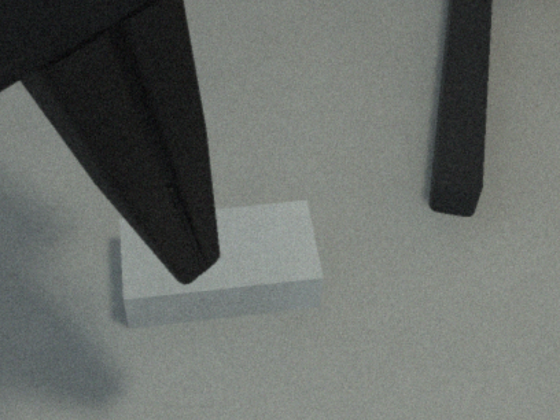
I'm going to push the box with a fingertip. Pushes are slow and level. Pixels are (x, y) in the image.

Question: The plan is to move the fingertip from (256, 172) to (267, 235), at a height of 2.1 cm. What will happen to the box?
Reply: It slides, and turns clockwise by about 20° (seen from above).
